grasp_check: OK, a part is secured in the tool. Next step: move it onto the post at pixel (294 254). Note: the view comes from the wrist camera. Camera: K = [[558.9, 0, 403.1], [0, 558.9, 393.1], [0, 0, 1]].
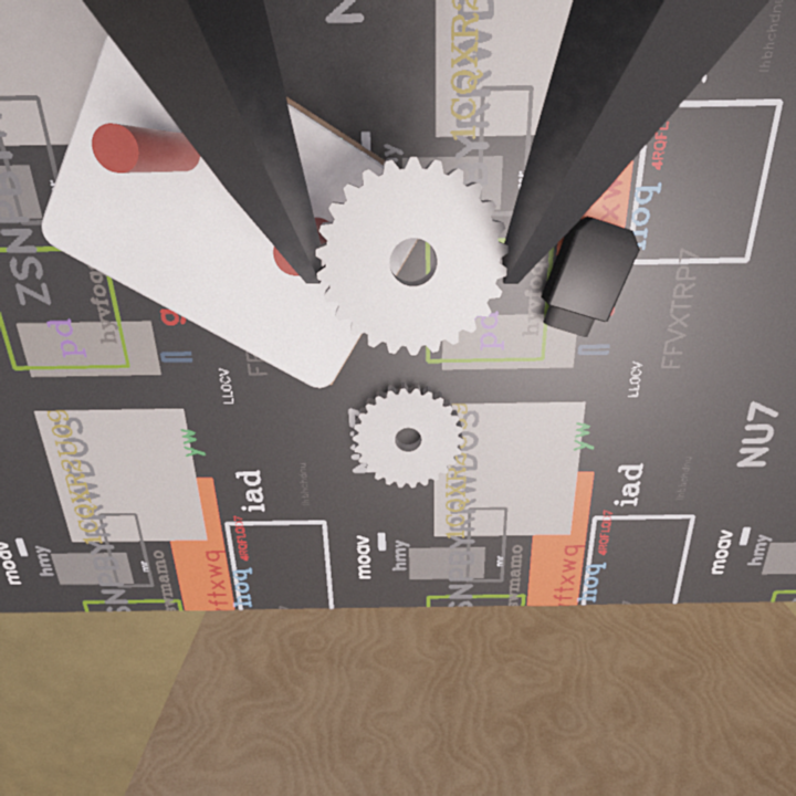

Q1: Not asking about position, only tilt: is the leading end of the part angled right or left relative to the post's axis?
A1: left

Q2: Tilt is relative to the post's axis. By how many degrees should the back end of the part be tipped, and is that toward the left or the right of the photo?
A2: 4.4°, toward the left.

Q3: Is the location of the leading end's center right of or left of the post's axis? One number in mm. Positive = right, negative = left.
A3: 32.7

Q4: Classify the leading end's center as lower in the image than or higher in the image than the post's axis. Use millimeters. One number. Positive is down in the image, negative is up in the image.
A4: 0.2

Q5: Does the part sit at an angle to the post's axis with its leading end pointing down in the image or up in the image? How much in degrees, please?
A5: 0.2° up
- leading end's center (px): [411, 258]
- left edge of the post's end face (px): [272, 254]
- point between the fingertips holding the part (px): [411, 268]
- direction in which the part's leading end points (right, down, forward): [-0.08, -0.38, 0.92]
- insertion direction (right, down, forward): [0.00, -0.38, 0.93]
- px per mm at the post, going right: 3.6
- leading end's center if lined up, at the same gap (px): [291, 257]
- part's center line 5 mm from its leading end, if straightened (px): [411, 260]
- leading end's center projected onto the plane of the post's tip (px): [410, 255]
